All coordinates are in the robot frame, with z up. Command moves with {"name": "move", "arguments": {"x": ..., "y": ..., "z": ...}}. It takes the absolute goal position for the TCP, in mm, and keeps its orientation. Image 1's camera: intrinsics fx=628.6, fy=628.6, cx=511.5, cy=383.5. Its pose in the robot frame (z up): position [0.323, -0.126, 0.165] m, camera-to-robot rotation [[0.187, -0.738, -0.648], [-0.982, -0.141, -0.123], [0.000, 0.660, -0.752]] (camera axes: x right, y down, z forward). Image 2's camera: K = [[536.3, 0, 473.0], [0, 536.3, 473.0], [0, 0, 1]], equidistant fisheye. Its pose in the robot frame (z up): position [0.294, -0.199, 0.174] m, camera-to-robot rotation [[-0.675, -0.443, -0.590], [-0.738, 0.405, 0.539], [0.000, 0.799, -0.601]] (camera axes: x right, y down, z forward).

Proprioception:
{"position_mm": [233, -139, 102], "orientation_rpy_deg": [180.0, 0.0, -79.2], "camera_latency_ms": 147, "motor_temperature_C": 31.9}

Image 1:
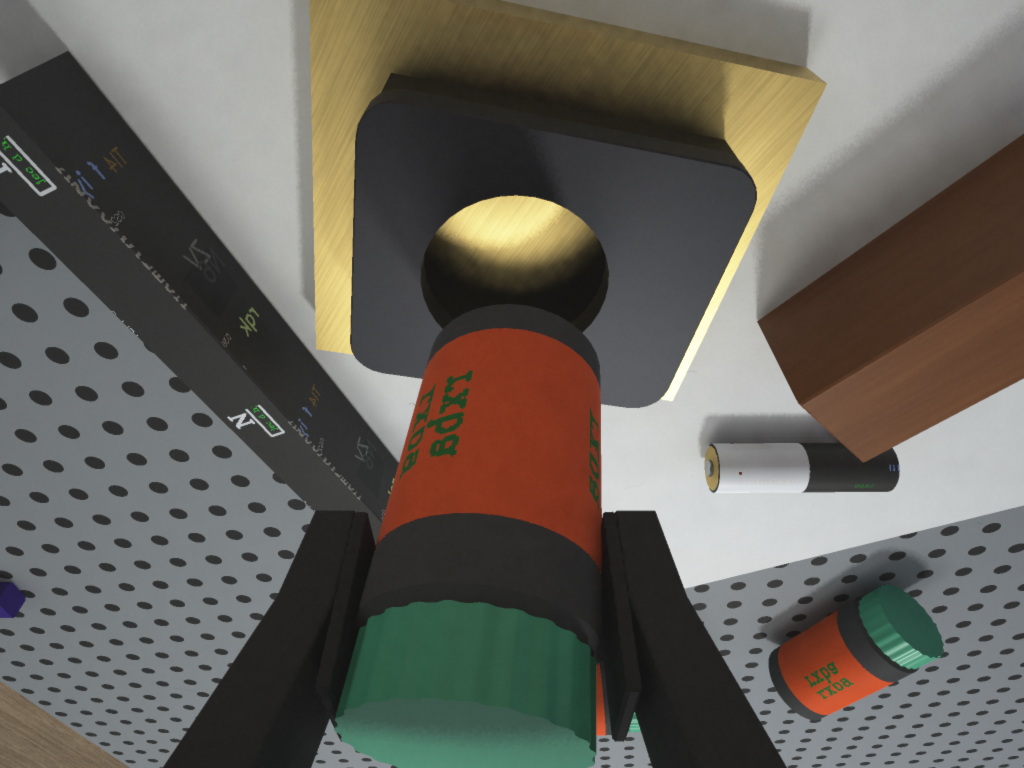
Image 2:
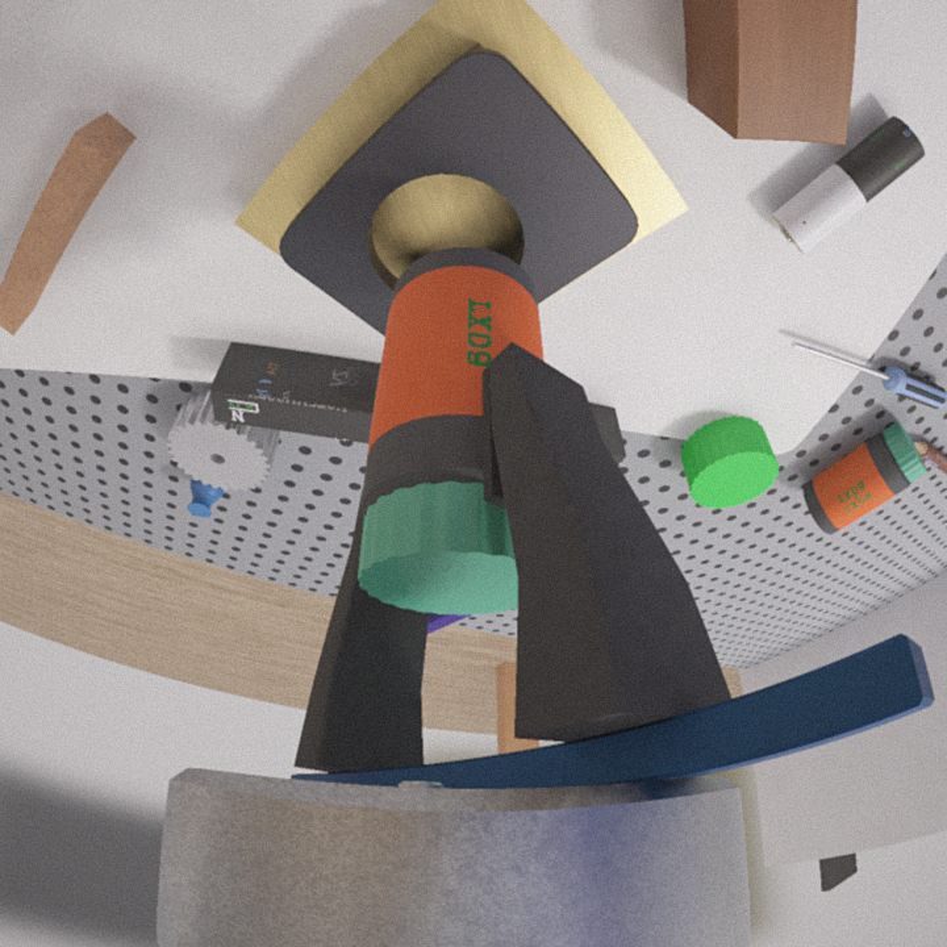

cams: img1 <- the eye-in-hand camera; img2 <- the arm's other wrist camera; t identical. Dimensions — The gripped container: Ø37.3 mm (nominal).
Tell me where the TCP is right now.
[233, -139, 102]
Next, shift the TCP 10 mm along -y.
{"name": "move", "arguments": {"x": 233, "y": -149, "z": 102}}
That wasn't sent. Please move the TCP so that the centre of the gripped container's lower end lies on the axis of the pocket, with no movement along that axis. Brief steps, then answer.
Now at [233, -139, 102]
Move by [7, 1, 0]
x: 233 + 7 = 240
y: -139 + 1 = -138
z: 102 + 0 = 102
Final answer: {"name": "move", "arguments": {"x": 240, "y": -138, "z": 102}}
